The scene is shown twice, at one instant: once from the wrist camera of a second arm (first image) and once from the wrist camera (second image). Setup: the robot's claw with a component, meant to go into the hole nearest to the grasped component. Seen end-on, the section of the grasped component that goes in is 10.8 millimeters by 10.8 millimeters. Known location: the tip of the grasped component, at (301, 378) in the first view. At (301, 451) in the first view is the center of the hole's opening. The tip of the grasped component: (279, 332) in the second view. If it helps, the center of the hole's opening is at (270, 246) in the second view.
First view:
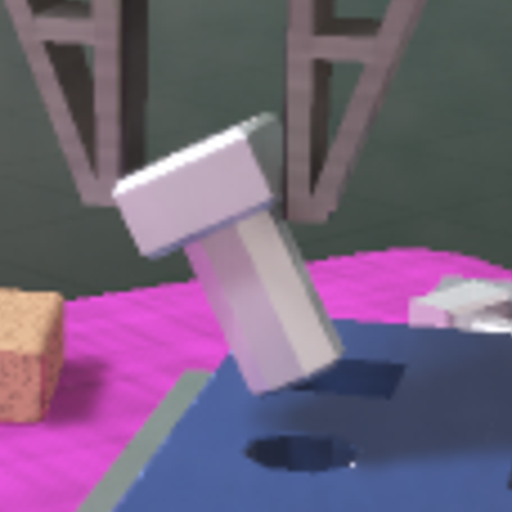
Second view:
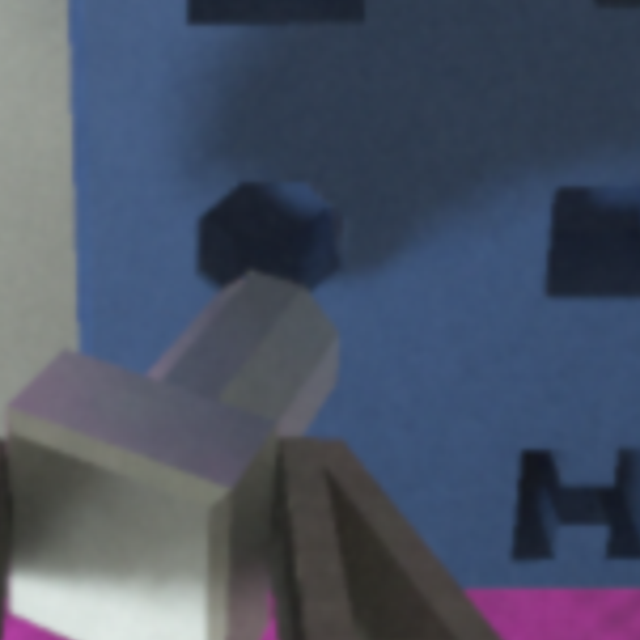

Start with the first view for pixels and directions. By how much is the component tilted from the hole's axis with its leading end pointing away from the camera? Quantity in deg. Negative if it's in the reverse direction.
-9.6
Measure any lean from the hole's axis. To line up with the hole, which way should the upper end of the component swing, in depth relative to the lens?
Toward the lens
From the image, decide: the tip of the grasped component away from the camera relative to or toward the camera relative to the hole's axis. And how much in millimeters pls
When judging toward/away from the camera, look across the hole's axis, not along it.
2 mm toward
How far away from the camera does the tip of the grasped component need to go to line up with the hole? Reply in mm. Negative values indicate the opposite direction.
+2
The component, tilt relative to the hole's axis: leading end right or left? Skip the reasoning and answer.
right
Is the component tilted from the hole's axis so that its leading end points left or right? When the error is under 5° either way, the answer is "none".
right
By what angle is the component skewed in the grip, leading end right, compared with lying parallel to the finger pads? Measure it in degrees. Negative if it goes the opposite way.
+28.1
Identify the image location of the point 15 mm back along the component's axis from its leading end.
(245, 258)
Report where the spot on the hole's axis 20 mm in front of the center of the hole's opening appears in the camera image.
(307, 284)
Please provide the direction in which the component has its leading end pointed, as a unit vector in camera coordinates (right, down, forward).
[0.42, 0.90, 0.08]
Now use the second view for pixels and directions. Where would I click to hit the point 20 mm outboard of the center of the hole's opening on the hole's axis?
(293, 405)
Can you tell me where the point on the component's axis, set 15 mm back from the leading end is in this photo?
(199, 438)
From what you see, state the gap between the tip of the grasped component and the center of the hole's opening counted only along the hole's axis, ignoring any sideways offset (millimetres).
9
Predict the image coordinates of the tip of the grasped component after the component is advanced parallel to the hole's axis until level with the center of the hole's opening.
(269, 262)
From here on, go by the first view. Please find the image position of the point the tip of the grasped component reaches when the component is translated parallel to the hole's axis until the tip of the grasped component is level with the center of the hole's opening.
(298, 455)
